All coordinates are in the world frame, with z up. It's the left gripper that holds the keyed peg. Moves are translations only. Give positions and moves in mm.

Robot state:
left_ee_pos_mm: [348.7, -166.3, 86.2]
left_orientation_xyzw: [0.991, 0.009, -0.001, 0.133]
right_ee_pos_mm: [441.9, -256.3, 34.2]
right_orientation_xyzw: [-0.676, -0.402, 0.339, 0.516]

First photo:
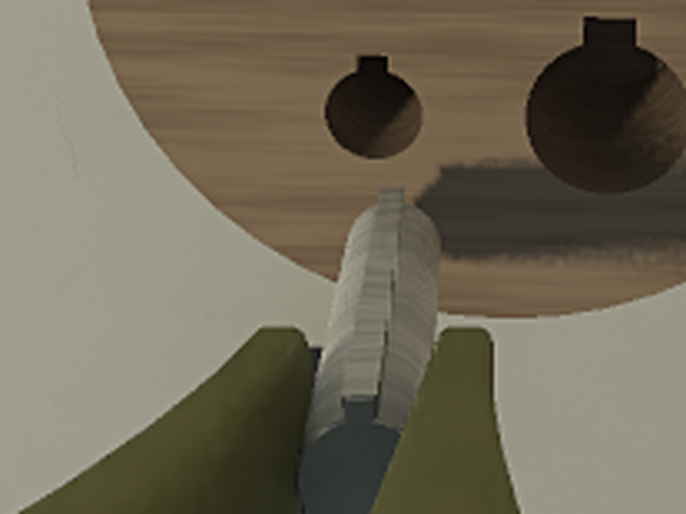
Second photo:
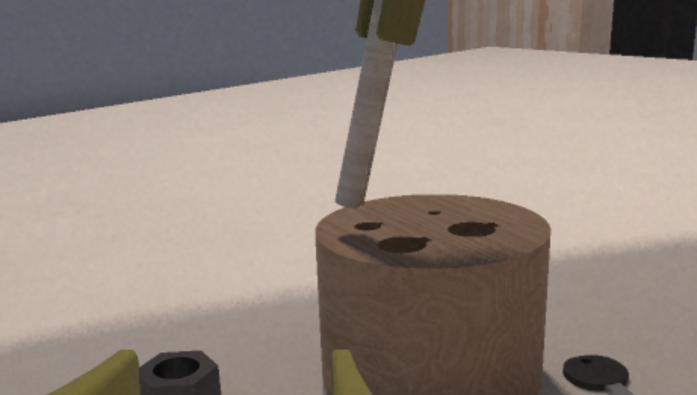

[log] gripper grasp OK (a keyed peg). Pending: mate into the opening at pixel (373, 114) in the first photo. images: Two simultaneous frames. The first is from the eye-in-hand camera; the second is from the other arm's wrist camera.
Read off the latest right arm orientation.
[-0.676, -0.402, 0.339, 0.516]
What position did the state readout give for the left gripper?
[348.7, -166.3, 86.2]
